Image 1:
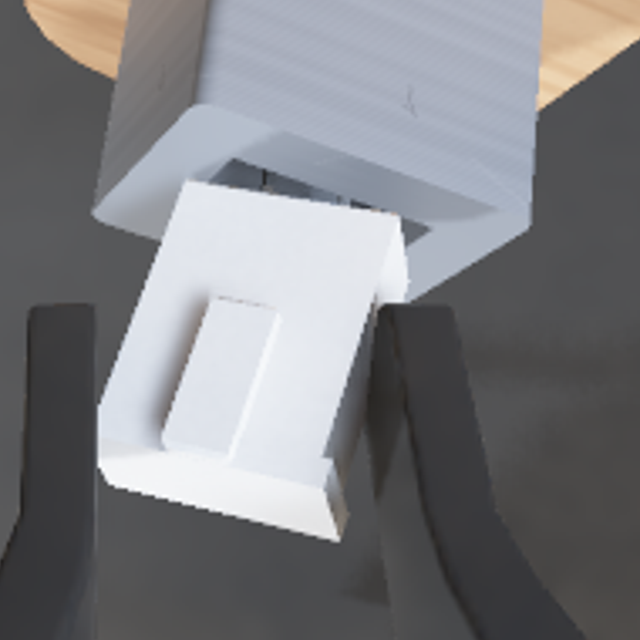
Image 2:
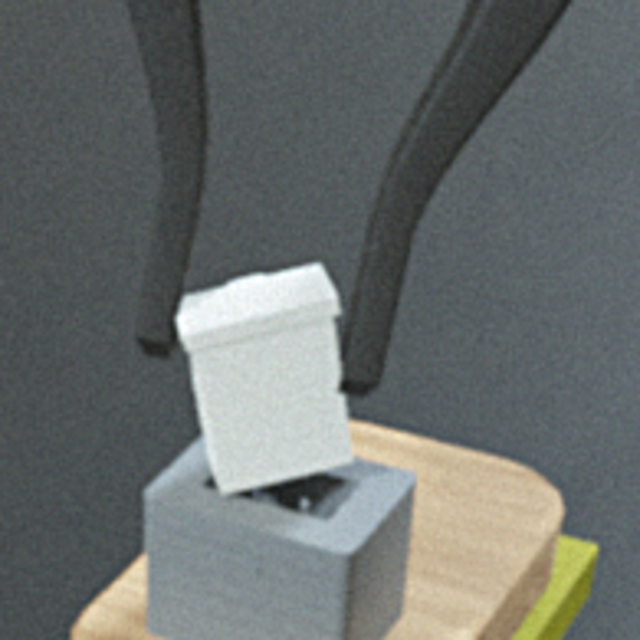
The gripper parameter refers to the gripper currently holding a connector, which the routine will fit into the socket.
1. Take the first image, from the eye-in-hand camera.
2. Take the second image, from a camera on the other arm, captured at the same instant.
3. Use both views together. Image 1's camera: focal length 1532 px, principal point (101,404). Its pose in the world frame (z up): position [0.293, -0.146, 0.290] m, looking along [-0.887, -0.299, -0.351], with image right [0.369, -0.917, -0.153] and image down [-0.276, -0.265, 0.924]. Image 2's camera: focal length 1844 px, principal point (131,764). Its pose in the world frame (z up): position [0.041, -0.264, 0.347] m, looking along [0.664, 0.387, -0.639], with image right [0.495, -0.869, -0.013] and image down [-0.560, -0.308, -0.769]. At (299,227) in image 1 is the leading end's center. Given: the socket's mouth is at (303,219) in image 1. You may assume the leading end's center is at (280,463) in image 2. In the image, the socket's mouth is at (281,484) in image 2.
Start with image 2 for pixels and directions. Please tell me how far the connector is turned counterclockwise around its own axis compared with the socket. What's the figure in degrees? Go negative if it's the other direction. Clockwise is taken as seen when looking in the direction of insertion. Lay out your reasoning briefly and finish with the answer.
Across its leading end, its midline runs from (215,478) to (345,447)
Matched to the socket, that would run from (222,457) to (340,469)
So it's rolled about 37° counterclockwise
Final answer: 37
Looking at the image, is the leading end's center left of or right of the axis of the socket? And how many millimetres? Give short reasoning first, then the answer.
Leading end at (280,463), socket at (281,484)
Gap along the axis ≈ 1.7 mm
Pushed straight in, it lands at (280,475)
Its miss has a component of 1.9 px left
Scale that way ≈ 8.87 px/mm
Offset = 1.9 / 8.87 = 0.2 mm
Final answer: left, 0.2 mm
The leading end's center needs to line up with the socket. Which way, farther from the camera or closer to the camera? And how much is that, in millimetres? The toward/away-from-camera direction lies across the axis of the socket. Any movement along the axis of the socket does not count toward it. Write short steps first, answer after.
Image 2: leading end at (280,463), socket at (281,484)
Image 1: leading end at (299,227), socket at (303,219)
Let g be the gap along the axis, d the offset away from image 2's camera, and s the offset to the right in image 2
s ≈ -0.2 mm
In image 2 it looks 2.4 mm out along the axis: 0.86 g + 0.52 d = 2.4
In image 1 it looks 0.6 mm out along the axis: 0.88 g - 0.47 d + 0.01 s = 0.6
Solving: g = 1.7 mm, d = 1.8 mm
Final answer: closer, 1.8 mm
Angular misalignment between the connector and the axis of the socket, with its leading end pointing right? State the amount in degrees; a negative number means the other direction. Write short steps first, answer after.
Leading end at (280,463)
20 mm back along its center line: (252,299)
If it were straight, that would be at (287,298)
The difference has a component of 35.2 px left
At about 9.44 px/mm, that's 35.2 / 9.44 = 3.7 mm
Its back end leans asin(3.7 / 20) = 11° that way, so its leading end points right
Final answer: 11
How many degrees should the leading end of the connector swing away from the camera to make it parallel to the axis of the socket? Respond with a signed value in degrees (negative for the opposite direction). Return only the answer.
1
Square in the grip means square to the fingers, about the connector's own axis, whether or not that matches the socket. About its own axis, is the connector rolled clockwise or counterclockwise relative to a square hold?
counterclockwise
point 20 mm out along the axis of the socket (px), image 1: (270,485)
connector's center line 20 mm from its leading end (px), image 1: (209,486)
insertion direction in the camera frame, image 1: [0.15, -0.92, 0.35]
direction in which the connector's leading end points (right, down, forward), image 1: [0.33, -0.88, 0.34]
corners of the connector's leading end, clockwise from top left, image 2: (209,461), (337,430), (353,464), (222,496)
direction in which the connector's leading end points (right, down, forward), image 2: [0.20, 0.77, 0.60]
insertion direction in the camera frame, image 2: [0.01, 0.77, 0.64]
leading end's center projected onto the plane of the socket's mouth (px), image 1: (301,207)
